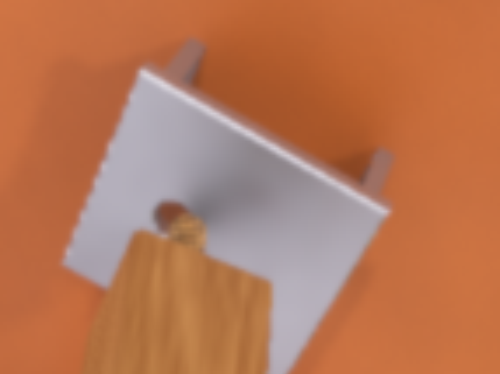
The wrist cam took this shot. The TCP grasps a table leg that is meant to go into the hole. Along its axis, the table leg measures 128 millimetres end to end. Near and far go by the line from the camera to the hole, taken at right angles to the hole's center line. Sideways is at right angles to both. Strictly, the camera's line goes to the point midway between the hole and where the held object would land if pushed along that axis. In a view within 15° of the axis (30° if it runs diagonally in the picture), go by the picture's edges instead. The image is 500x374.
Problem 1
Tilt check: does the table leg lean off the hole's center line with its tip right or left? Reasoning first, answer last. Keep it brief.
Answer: Tip at [188, 230]
30 mm back along its center line: [175, 339]
If it were straight, that would be at [123, 335]
The difference has a component of 46.2 px right
At about 7.22 px/mm, that's 46.2 / 7.22 = 6.4 mm
Its back end leans asin(6.4 / 30) = 12° that way, so its tip points left
Final answer: Left

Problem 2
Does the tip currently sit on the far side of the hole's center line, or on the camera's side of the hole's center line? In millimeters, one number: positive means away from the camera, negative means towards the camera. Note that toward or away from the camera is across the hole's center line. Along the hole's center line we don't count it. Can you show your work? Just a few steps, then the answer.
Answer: Tip at [188, 230], hole at [173, 221]
Gap along the axis ≈ 2.3 mm
Pushed straight in, it lands at [192, 223]
Its miss has a component of 8.7 px towards the camera
Scale that way ≈ 5.22 px/mm
Offset = 8.7 / 5.22 = 1.7 mm
Final answer: -1.7
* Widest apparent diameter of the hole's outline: 43 px
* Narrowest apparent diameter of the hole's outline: 34 px
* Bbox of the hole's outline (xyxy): [153, 202, 193, 239]
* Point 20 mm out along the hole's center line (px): [130, 286]
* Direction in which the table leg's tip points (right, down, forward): [0.00, -0.67, 0.74]
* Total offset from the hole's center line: 3.2 mm
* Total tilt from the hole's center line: 14°
